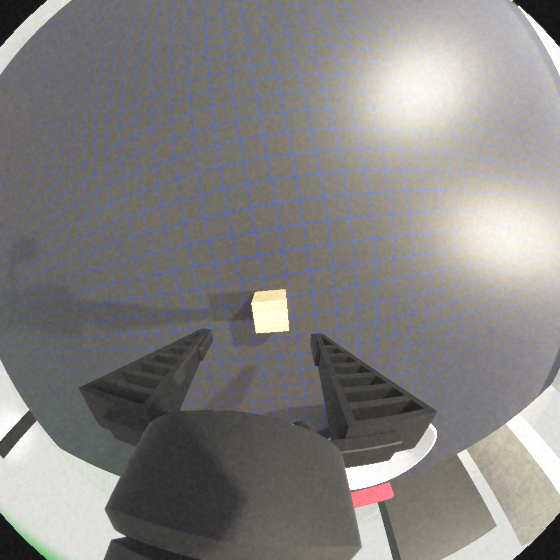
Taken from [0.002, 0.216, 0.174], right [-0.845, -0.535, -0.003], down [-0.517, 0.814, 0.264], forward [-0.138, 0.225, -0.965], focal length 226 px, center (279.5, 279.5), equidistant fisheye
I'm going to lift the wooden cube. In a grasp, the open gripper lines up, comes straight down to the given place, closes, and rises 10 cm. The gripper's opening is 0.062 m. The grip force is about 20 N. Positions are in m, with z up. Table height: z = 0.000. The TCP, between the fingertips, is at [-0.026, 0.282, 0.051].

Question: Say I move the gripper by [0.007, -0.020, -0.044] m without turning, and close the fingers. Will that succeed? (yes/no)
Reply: no
